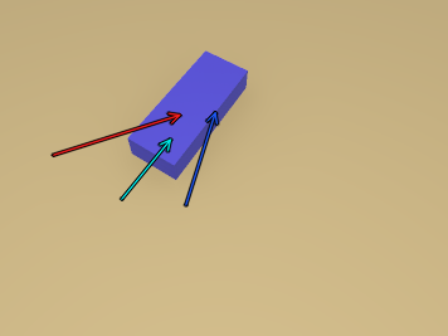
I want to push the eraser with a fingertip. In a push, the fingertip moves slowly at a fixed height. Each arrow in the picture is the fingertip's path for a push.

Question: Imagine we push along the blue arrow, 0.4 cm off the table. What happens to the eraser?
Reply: It slides along with almost no turn.
